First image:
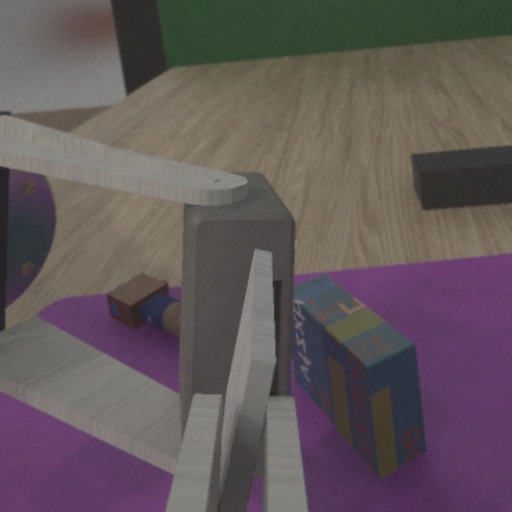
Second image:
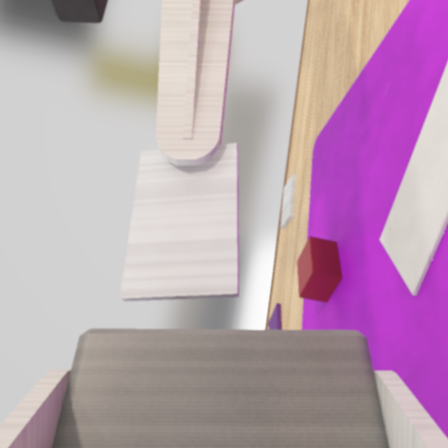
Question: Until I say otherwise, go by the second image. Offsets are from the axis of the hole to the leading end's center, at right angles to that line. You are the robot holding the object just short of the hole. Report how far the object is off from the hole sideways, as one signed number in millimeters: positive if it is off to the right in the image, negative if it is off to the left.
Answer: -14.2 mm
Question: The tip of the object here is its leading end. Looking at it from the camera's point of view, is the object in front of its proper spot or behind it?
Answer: front
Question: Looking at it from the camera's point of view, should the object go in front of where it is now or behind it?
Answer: behind
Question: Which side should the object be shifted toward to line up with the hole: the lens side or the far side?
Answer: the far side
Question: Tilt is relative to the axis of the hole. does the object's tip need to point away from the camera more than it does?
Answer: no
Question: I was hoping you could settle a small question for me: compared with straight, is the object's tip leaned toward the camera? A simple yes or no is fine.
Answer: No
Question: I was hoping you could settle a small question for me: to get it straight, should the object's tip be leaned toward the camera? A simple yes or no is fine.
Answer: Yes
